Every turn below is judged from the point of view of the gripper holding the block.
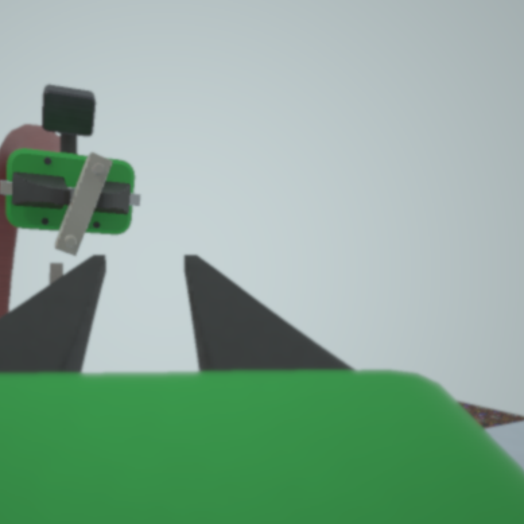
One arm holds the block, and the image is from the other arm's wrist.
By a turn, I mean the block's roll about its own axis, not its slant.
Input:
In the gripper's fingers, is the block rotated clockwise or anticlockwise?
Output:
anticlockwise
